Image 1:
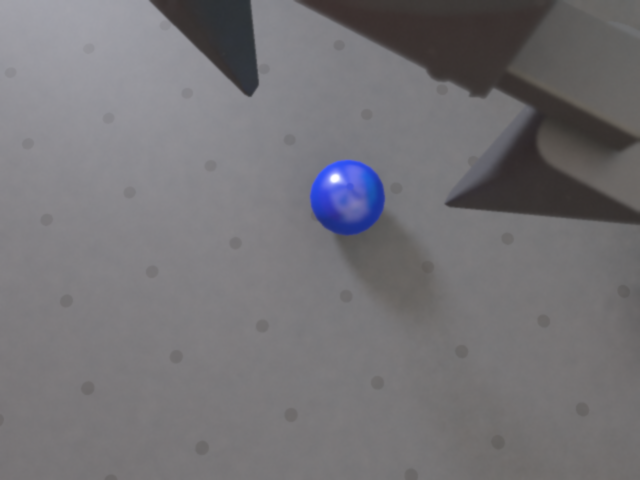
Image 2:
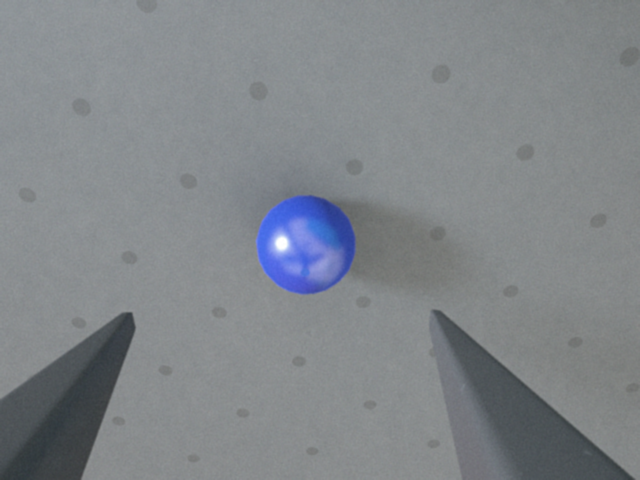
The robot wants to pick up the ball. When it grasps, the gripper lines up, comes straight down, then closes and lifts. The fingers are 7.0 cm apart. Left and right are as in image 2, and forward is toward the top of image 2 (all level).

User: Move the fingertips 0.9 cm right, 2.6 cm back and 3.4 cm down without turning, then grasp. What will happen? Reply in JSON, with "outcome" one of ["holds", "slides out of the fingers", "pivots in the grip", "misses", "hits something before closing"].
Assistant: {"outcome": "misses"}
